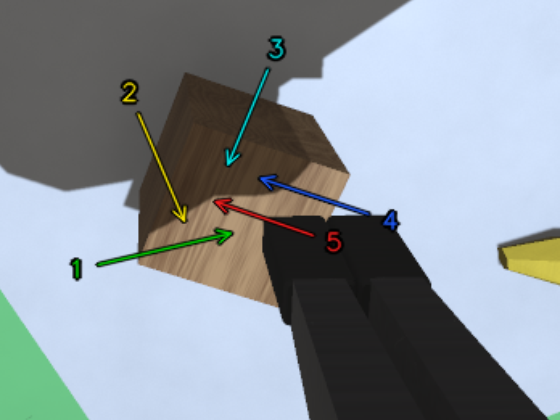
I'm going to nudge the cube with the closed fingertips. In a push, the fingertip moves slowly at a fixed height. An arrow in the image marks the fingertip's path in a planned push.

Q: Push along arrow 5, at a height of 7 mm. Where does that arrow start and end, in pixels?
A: From (313, 235) to (216, 201)

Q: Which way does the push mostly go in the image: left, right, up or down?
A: left

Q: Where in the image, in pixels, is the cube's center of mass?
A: (232, 183)

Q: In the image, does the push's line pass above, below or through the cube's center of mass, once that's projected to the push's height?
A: Below it

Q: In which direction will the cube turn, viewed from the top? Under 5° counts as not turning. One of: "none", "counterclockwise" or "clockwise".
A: clockwise
